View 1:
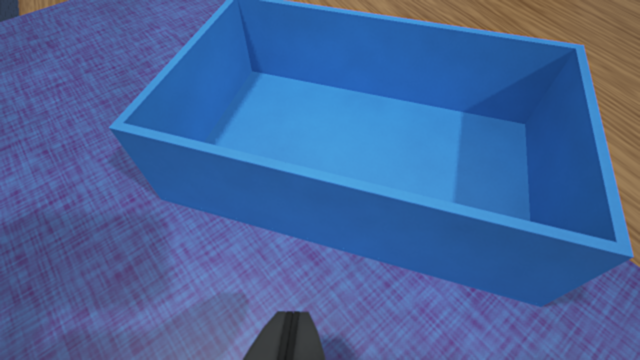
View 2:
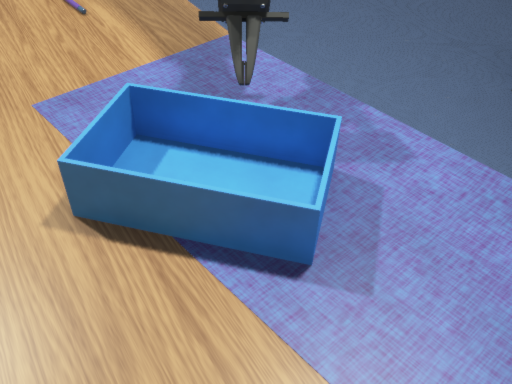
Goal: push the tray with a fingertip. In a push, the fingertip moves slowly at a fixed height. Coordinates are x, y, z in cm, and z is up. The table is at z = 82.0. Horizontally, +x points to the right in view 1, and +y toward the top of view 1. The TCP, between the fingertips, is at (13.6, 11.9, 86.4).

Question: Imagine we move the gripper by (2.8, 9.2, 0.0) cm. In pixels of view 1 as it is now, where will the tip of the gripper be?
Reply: (361, 111)

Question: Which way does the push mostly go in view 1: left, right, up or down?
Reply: up

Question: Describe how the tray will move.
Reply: It slides along with almost no turn.

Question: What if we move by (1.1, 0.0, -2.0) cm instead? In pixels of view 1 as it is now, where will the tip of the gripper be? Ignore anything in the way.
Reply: (328, 331)

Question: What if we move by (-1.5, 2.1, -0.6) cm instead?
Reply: (255, 261)

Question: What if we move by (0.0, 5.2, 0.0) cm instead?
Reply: (299, 181)

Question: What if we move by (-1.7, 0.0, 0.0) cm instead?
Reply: (237, 317)

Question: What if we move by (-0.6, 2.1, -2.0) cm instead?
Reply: (284, 275)

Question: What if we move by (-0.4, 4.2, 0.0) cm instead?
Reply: (288, 202)

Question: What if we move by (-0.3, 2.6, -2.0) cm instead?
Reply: (292, 261)
